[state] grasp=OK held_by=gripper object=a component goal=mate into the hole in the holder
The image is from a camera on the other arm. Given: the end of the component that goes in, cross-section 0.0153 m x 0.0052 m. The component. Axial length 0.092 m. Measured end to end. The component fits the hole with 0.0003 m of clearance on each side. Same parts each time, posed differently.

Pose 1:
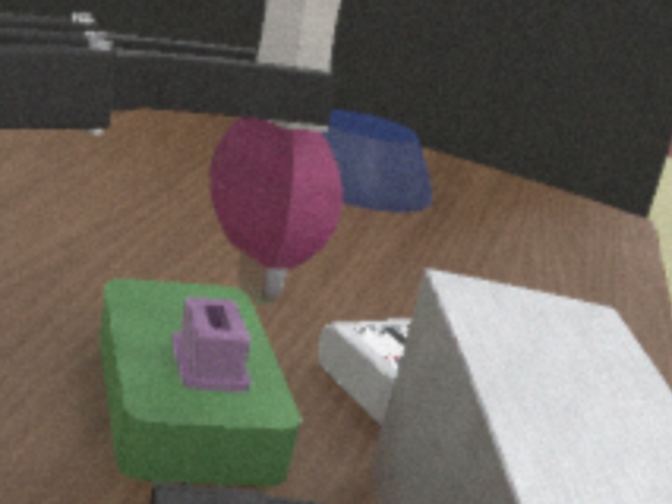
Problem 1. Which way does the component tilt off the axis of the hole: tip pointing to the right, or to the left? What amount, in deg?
Right, 1°

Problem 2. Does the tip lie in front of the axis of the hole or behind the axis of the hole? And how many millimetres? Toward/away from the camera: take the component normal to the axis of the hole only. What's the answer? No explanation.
In front, 10.3 mm

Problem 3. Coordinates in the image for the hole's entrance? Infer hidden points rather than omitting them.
[217, 317]

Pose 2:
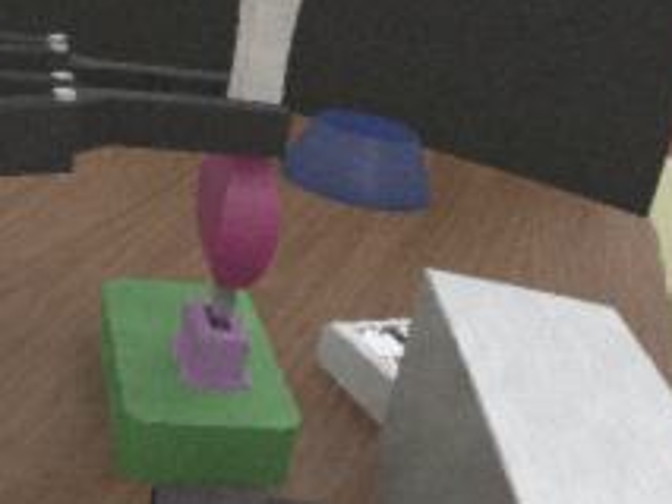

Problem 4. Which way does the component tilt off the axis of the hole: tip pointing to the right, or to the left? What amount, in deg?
0°

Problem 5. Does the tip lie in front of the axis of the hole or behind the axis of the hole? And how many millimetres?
0.0 mm

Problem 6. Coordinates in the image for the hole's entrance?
[217, 317]

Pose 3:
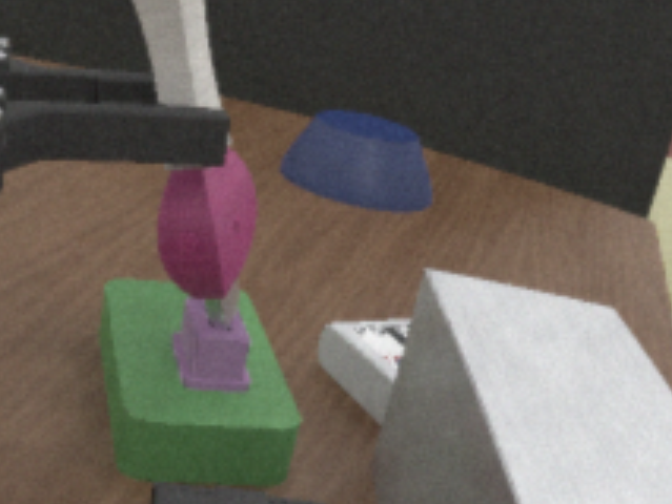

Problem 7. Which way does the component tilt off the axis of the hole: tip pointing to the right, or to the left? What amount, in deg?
Right, 16°

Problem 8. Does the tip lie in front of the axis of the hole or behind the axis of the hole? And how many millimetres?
In front, 3.6 mm

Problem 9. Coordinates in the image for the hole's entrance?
[217, 317]

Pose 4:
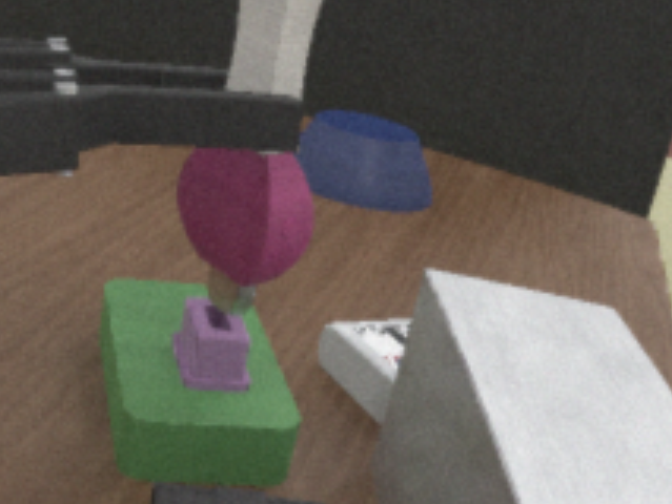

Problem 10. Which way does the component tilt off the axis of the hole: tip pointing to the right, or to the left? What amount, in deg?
Left, 1°

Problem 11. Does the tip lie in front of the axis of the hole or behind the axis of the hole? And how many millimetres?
In front, 5.8 mm

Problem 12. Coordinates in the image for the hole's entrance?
[217, 317]

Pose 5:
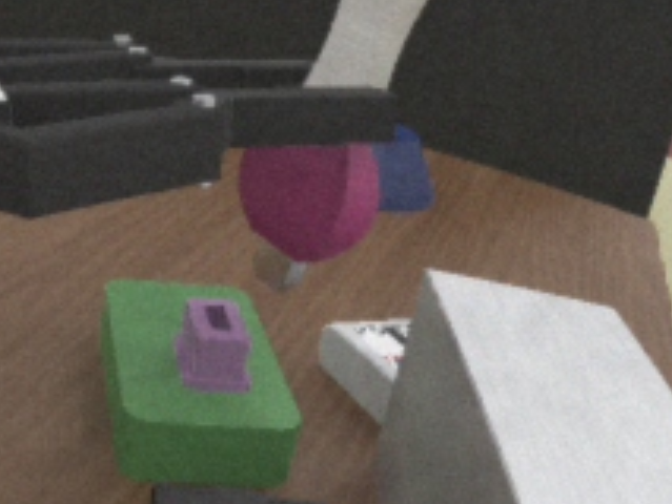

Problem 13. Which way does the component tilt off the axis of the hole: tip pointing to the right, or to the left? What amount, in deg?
Left, 10°

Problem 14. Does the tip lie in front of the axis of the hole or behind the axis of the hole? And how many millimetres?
Behind, 3.8 mm

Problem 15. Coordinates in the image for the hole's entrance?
[217, 317]

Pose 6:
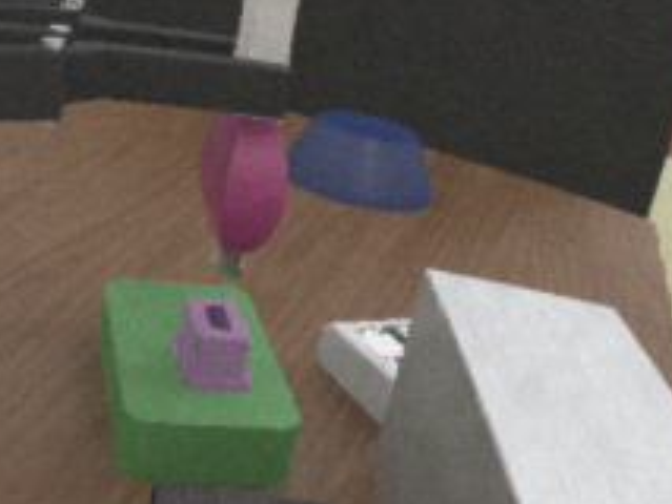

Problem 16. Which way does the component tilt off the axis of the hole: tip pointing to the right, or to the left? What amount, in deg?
0°

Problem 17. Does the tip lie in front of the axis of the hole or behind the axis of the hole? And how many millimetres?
Behind, 0.1 mm

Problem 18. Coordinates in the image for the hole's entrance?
[217, 317]

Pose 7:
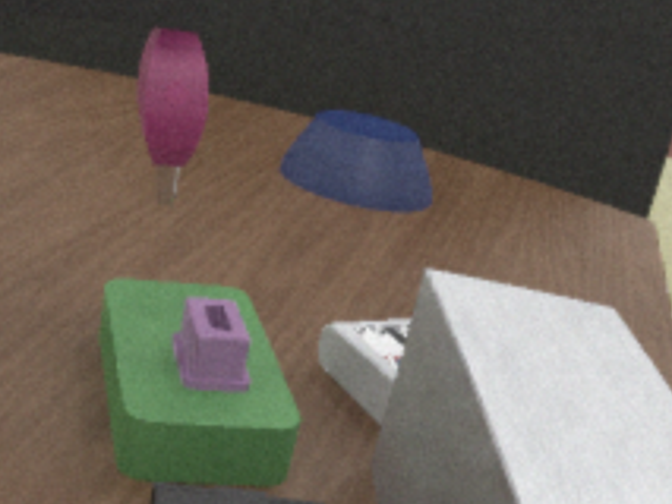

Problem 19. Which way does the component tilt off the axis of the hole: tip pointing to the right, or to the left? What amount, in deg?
Right, 4°

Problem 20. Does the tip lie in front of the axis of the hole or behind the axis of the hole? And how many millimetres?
Behind, 4.8 mm

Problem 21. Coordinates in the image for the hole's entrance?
[217, 317]

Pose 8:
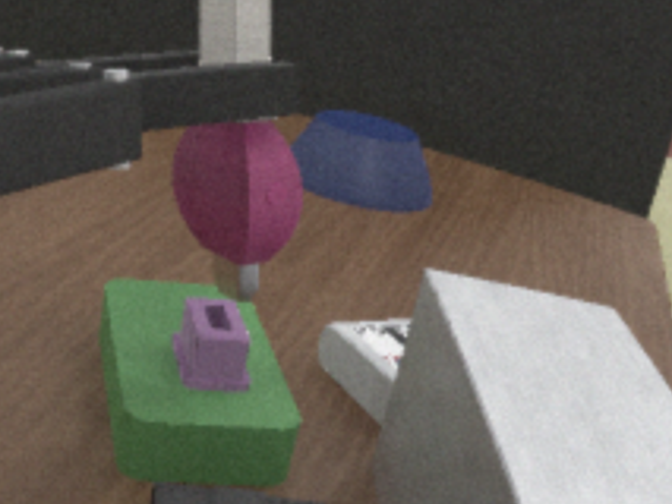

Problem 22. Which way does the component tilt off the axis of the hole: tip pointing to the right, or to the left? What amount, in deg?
Right, 9°

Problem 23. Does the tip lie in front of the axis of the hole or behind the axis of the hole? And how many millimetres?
In front, 10.9 mm

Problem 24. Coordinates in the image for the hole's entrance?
[217, 317]
